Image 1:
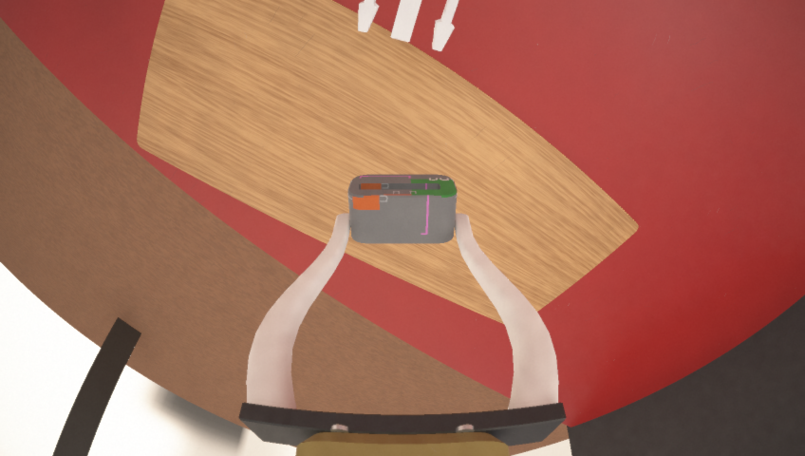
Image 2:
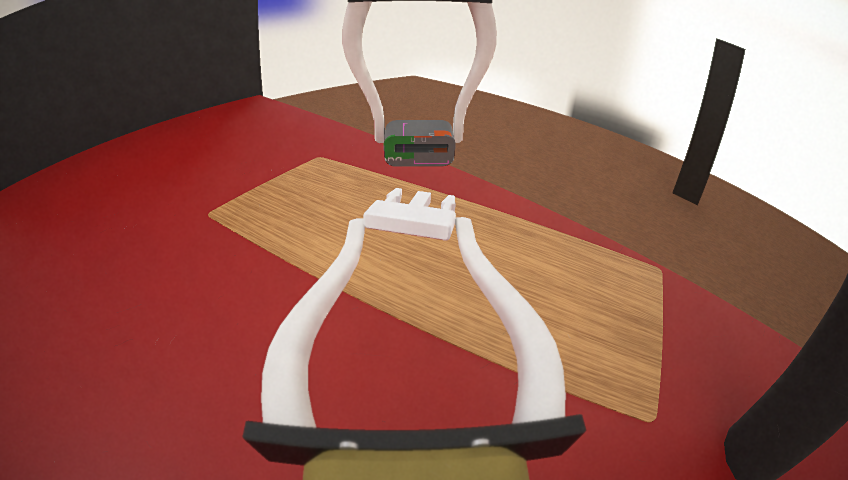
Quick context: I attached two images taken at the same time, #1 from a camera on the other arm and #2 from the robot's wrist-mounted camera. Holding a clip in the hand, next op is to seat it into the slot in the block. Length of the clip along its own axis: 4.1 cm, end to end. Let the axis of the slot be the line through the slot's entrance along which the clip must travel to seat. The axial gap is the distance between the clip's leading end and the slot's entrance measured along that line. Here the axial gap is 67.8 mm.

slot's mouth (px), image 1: (399, 186)
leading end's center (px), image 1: (400, 38)
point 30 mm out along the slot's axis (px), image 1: (399, 124)
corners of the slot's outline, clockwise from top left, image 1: (359, 183), (439, 183), (441, 189), (357, 189)
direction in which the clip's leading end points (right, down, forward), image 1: [-0.25, 0.65, 0.71]
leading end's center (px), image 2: (424, 196)
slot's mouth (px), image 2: (421, 148)
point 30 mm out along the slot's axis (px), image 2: (423, 170)
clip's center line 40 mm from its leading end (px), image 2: (406, 225)
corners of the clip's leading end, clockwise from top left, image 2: (395, 187), (454, 195), (453, 205), (395, 197)
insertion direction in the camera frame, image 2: [-0.04, -0.69, 0.72]
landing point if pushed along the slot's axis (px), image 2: (420, 139)
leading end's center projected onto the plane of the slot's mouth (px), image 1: (400, 192)

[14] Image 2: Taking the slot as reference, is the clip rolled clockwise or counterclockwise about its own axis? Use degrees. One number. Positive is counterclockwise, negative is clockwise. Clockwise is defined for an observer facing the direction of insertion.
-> -1

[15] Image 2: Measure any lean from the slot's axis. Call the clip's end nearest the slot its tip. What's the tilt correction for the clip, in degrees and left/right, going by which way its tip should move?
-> 13° left

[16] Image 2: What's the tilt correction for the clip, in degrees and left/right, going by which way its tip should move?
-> 13° left

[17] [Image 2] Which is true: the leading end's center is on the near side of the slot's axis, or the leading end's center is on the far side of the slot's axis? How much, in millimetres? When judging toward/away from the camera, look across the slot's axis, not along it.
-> near side, 7.2 mm

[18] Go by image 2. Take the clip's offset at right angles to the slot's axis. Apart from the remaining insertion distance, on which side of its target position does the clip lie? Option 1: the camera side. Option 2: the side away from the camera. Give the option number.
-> 1

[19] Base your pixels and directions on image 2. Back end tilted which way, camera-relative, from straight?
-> Toward the camera.

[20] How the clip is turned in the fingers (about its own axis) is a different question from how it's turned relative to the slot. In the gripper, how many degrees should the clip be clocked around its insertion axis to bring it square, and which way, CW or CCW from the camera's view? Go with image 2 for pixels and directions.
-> 4° CCW

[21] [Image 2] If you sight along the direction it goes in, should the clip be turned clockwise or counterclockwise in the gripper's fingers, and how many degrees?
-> Counterclockwise, 4 degrees

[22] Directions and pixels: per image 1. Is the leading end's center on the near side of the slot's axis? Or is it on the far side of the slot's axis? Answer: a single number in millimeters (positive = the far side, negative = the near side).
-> -7.1

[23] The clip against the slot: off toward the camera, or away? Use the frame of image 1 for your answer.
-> toward the camera

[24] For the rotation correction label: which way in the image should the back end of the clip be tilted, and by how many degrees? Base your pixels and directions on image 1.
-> Left, 14°
